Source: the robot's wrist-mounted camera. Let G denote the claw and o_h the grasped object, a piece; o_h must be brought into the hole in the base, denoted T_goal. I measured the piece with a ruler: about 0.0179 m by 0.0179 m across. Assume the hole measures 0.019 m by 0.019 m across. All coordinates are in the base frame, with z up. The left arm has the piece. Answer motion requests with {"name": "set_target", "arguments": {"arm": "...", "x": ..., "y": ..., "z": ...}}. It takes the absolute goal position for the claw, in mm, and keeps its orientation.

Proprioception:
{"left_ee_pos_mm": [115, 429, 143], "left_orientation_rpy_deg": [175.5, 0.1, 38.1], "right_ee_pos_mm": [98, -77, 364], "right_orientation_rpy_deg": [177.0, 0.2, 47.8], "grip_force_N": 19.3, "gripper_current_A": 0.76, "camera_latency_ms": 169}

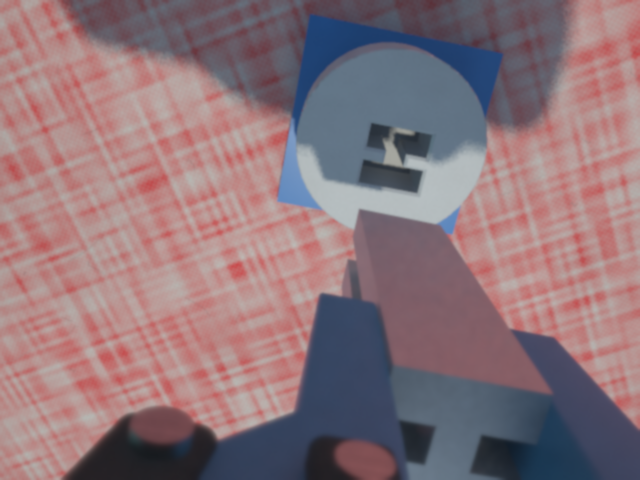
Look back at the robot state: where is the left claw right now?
[115, 429, 143]
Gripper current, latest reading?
0.76 A
